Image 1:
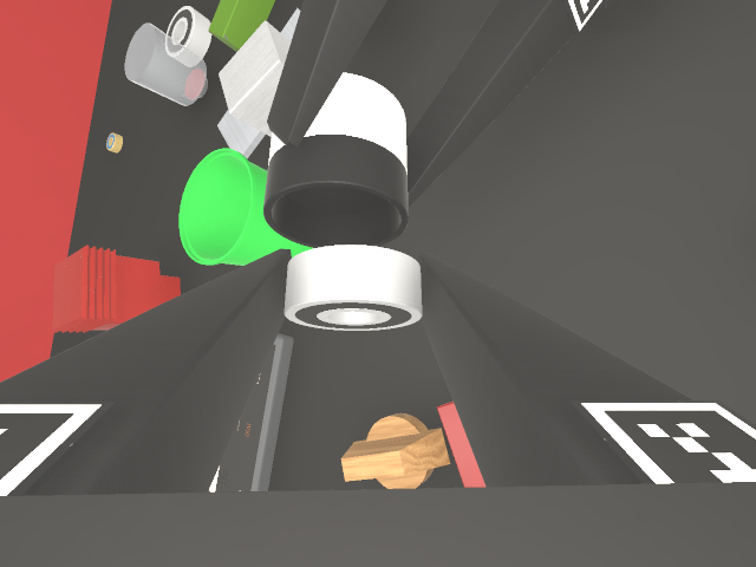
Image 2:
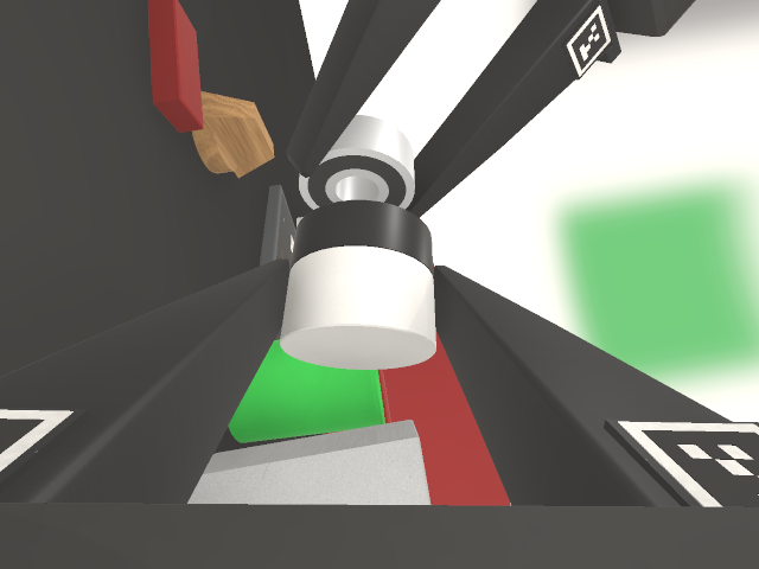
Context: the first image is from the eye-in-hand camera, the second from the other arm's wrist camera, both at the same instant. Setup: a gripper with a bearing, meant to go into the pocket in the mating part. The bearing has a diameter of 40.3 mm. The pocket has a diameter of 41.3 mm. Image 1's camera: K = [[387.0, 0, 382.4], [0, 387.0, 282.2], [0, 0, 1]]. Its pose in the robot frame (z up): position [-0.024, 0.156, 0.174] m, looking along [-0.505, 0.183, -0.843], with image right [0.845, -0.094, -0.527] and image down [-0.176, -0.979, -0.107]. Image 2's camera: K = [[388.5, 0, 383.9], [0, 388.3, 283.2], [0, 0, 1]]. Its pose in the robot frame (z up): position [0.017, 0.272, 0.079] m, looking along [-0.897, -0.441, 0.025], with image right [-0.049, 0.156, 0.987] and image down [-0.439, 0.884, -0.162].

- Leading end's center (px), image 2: [357, 191]
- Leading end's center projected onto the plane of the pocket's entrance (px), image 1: [356, 221]
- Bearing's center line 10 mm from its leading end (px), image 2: [358, 169]
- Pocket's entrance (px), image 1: [337, 222]
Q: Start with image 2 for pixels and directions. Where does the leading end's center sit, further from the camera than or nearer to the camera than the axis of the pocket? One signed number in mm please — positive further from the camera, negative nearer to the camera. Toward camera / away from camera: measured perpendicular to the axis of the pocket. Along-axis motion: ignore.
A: -5.3
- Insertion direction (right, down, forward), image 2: [-0.02, 0.90, -0.44]
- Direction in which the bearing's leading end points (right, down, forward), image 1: [0.00, -0.95, 0.31]
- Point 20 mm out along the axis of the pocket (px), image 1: [334, 280]
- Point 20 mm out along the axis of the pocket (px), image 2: [366, 195]
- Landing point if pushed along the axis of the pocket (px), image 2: [354, 232]
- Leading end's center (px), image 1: [354, 271]
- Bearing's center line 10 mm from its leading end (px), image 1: [354, 302]
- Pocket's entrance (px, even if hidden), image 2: [364, 241]
